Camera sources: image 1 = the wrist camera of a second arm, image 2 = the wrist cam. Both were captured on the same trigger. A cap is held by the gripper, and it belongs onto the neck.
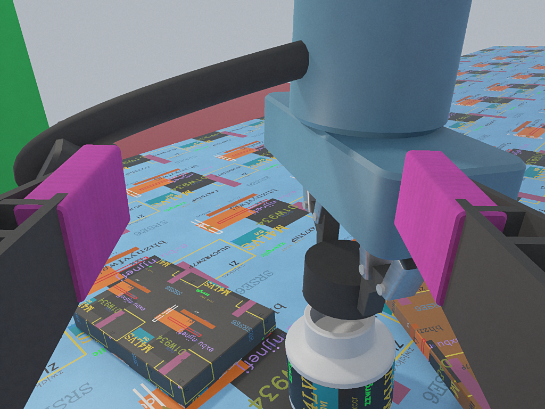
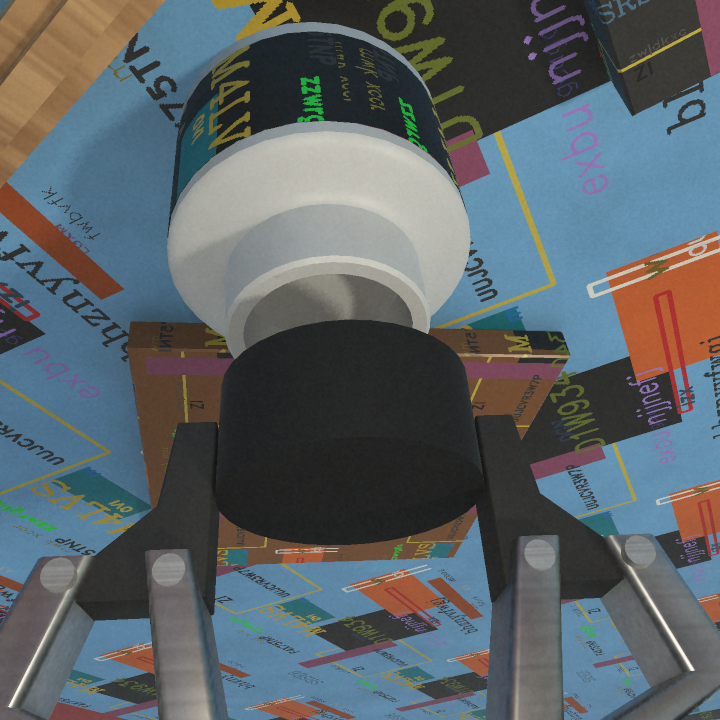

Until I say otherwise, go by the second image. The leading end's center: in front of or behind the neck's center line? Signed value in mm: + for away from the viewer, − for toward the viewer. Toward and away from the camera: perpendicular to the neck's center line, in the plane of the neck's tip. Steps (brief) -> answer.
The second image: leading end at x=345, y=391, neck at x=329, y=334
The first image: leading end at x=343, y=293, neck at x=339, y=313
Let g be the gap along the axis, d the offset away from the second image's camera, and s the offset to the right in the second image
s ≈ 1.8 mm
In the second image it looks 10.2 mm out along the axis: 0.76 g + 0.65 d - 0.01 s = 10.2
In the first image it looks 2.2 mm across the axis (right is positive): 0.86 d - 0.51 s = 2.2
Solving: g = 10.3 mm, d = 3.6 mm
Answer: 3.6

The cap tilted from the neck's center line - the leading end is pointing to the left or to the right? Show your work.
Leading end at x=345, y=391
20 mm back along its center line: x=350, y=498
If it were straight, that would be at x=356, y=492
The difference has a component of 5.8 px to the left
At about 6.27 px/mm, that's 5.8 / 6.27 = 0.9 mm
Its rear end leans asin(0.9 / 20) = 3° that way, so its leading end points to the right
Answer: Right

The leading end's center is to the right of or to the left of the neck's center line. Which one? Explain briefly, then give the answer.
Leading end at x=345, y=391, neck at x=329, y=334
Gap along the axis ≈ 10.4 mm
Pushed straight on, it lands at x=340, y=346
Its miss has a component of 9.8 px to the right
Scale that way ≈ 5.47 px/mm
Offset = 9.8 / 5.47 = 1.8 mm
Answer: Right

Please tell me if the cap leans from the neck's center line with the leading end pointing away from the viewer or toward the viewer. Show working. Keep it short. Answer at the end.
If it were straight, the cap would be seen about 54° from end-on
It's seen about 59° from end-on
Its rear end leans 59 - 54 = 5° away from the viewer, so its leading end points toward the viewer
Answer: Toward

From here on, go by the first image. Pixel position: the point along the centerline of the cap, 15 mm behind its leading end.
x=346, y=269

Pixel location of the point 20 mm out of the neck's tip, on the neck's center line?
x=338, y=281

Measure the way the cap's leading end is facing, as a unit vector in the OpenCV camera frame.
[-0.03, 0.91, 0.42]

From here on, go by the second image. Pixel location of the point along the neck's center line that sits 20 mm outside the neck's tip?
x=338, y=427

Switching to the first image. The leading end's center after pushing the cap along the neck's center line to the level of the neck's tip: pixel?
x=343, y=309

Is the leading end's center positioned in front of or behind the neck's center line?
Behind

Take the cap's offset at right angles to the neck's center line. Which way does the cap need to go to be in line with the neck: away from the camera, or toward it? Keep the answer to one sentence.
It needs to go toward the camera.
